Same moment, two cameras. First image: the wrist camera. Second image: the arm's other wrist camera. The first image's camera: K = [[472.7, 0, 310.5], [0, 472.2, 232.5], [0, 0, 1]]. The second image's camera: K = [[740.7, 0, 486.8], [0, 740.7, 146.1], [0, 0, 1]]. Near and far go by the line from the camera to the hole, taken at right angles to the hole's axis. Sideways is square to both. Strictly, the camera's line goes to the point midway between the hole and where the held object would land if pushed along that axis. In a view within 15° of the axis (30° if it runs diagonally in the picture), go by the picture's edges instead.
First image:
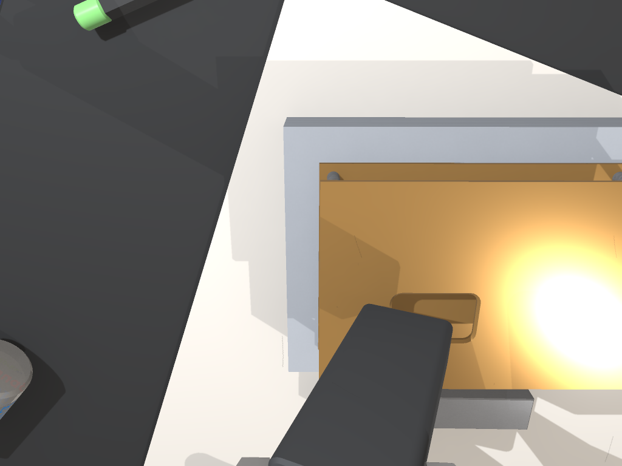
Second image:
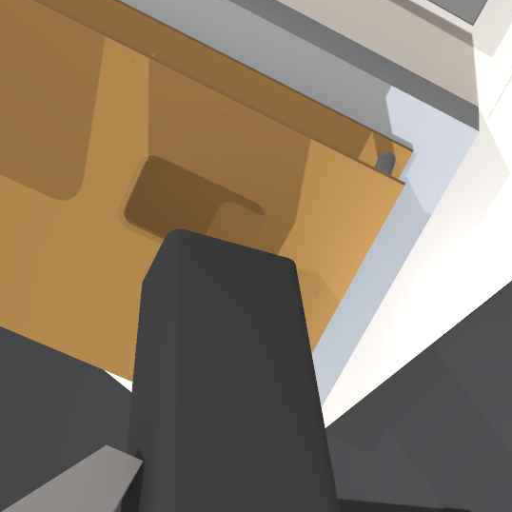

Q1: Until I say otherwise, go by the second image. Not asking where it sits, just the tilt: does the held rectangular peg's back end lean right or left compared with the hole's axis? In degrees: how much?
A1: right, 21°
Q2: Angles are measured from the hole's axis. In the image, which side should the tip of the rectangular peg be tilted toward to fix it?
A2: Right
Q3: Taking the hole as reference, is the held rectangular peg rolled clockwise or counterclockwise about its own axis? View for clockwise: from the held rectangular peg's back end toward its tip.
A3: clockwise
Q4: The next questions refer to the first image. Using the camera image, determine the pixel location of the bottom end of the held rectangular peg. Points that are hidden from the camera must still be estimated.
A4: [404, 334]
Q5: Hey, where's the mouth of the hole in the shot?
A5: [433, 318]
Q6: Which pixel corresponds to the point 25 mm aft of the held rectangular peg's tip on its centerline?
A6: [388, 376]
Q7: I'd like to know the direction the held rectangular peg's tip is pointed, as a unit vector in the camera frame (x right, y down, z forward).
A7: [0.37, -0.31, 0.88]
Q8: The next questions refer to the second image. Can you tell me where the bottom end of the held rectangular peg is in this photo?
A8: [221, 273]
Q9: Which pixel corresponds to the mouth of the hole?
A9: [192, 216]
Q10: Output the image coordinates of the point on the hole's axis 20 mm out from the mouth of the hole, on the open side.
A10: [160, 251]
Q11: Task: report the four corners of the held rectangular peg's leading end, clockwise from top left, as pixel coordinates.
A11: [173, 227], [295, 260], [264, 315], [142, 287]
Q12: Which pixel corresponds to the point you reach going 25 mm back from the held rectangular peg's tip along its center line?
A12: [224, 347]
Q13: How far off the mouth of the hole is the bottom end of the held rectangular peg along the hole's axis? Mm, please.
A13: 14.4 mm
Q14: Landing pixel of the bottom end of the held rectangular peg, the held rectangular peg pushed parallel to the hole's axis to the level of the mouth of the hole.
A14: [239, 247]
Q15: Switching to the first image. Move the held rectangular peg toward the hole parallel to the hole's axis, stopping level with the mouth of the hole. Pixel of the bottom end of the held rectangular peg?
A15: [397, 313]
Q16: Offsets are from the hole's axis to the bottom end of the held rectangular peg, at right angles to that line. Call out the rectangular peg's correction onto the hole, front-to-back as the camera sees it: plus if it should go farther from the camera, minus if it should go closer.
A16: +7.4 mm
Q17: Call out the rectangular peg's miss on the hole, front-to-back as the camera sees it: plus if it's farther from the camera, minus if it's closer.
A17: -7.4 mm
